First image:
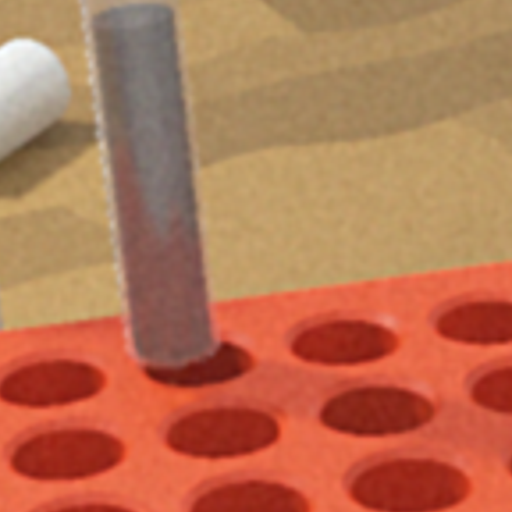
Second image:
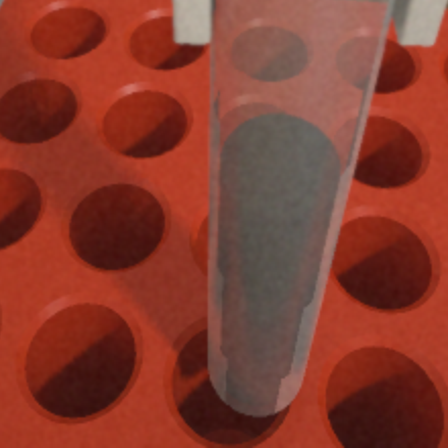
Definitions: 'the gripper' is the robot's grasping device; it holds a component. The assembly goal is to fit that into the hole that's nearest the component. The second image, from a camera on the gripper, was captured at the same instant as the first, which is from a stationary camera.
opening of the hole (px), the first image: (198, 357)
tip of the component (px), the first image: (174, 351)
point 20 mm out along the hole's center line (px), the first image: (190, 258)
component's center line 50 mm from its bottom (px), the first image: (141, 88)
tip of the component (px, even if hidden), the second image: (255, 363)
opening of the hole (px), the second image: (228, 377)
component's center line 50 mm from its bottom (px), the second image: (273, 220)
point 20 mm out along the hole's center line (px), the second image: (229, 322)
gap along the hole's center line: 2.8 mm
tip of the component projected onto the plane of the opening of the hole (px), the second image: (255, 371)
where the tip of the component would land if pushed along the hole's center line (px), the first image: (175, 365)
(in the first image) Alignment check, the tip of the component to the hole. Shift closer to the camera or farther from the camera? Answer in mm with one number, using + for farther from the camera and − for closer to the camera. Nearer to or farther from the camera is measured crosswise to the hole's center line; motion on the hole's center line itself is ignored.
2.2
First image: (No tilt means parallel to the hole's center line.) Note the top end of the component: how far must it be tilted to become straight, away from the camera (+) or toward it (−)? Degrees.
-4°
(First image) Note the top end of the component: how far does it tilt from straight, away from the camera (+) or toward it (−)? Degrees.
4°
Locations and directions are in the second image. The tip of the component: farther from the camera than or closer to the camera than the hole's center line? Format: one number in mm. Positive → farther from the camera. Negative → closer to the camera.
1.4
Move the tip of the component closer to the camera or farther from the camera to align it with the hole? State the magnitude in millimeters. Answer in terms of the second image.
closer, 1.4 mm
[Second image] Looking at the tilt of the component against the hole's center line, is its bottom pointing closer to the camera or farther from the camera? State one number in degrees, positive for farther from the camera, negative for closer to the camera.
4
